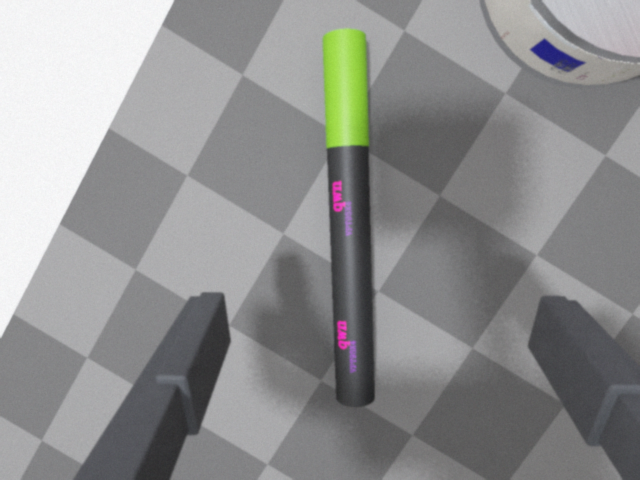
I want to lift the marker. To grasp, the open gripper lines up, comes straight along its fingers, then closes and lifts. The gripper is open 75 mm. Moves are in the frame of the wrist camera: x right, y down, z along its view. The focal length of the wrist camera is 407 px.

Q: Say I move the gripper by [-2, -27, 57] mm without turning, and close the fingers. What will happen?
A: It's held firmly, and lifts cleanly.

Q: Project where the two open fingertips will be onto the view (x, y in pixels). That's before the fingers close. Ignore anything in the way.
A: [255, 221] and [449, 221]

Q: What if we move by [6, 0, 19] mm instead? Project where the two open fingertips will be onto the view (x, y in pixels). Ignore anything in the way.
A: [264, 305] and [521, 308]

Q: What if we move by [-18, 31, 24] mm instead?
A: [187, 402] and [431, 408]

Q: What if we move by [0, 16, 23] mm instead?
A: [245, 355] and [493, 360]

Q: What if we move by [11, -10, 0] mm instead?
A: [273, 276] and [579, 278]

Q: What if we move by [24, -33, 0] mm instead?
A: [324, 188] and [632, 188]

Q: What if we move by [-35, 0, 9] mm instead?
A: [109, 311] and [384, 314]

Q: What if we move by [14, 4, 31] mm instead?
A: [291, 311] and [525, 314]
